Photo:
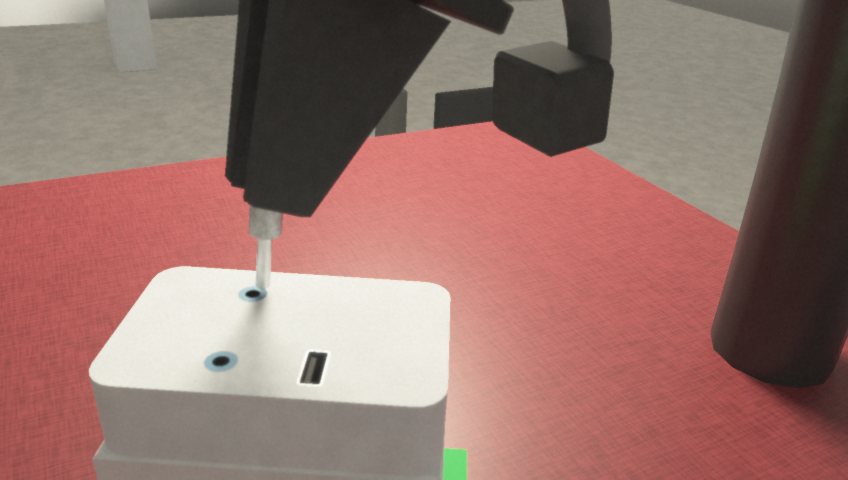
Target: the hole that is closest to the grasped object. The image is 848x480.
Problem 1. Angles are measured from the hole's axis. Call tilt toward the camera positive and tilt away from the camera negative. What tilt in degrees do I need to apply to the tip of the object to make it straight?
+3°

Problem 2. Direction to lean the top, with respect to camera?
Away from the camera.

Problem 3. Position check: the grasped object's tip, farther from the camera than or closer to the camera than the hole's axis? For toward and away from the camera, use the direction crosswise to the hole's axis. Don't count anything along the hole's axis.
Farther

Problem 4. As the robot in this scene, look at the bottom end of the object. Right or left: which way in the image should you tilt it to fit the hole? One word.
right

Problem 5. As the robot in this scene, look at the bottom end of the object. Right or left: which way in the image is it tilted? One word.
left
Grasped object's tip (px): (262, 286)
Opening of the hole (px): (252, 293)
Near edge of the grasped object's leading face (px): (262, 289)
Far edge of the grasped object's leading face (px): (262, 283)
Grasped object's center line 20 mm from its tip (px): (265, 225)
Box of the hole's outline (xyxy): [245, 289, 260, 298]
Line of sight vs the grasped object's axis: 55°
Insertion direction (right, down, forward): [-0.05, 0.87, 0.49]
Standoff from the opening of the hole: 1.4 mm
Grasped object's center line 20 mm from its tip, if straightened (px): (257, 223)
